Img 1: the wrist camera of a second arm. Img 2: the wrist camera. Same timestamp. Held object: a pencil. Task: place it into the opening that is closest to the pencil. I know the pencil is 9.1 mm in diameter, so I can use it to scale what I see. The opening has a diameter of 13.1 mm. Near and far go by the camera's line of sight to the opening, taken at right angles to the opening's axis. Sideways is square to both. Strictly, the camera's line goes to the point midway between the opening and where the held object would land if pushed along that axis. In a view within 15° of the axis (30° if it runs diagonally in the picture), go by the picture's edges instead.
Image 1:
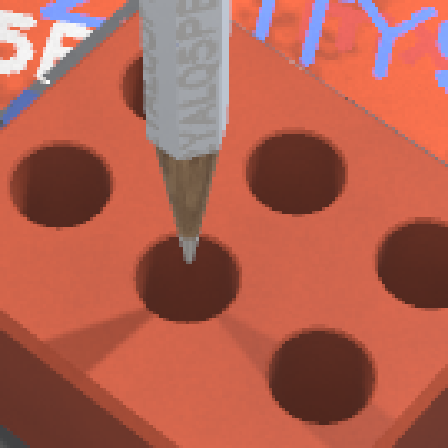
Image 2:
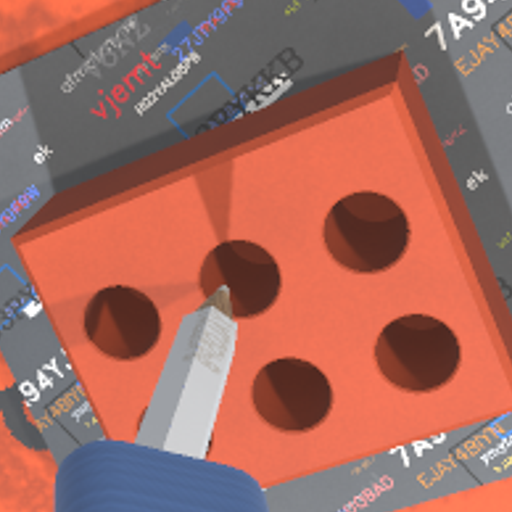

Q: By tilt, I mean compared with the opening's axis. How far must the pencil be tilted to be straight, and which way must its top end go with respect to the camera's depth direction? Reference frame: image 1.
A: 2 degrees, top end toward the camera
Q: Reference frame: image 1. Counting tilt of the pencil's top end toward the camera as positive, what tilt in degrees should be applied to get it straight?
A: 2°
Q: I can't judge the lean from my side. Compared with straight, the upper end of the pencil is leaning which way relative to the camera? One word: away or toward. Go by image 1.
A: away
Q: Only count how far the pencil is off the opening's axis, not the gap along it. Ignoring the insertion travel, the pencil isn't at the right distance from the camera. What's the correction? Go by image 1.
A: Move it farther from the camera.
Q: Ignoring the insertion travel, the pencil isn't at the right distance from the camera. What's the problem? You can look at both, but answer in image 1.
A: It's too close to the camera.
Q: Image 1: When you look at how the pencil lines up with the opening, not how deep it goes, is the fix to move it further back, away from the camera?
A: Yes
